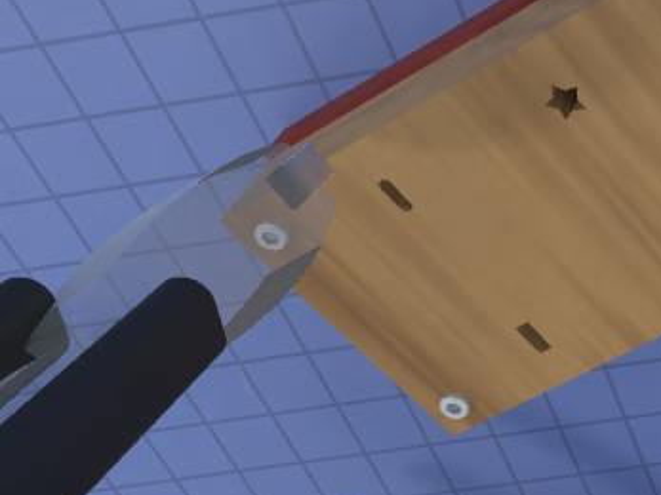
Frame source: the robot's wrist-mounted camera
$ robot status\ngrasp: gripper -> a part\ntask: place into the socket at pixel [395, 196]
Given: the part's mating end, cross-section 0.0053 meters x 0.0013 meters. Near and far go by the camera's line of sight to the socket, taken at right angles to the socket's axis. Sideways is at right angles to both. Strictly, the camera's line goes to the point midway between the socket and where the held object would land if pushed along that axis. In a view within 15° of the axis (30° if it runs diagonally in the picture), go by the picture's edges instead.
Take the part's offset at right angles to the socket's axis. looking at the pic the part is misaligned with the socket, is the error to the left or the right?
to the left
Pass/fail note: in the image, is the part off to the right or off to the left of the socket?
Off to the left
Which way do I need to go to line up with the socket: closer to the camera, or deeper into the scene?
Deeper into the scene.
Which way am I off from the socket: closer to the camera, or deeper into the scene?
Closer to the camera.
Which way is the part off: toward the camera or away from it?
Toward the camera, 4.0 mm.
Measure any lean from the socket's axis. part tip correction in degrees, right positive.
-6
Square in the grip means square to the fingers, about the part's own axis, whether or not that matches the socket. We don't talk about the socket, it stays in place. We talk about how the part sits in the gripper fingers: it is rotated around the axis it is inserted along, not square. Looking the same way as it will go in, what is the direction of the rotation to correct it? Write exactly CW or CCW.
CW
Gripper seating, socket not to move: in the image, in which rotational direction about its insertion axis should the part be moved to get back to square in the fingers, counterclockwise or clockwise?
Clockwise
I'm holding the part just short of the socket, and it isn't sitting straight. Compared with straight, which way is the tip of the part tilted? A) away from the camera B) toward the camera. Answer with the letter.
A
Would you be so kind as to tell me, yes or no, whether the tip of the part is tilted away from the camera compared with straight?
Yes
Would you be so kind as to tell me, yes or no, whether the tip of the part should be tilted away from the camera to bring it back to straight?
No
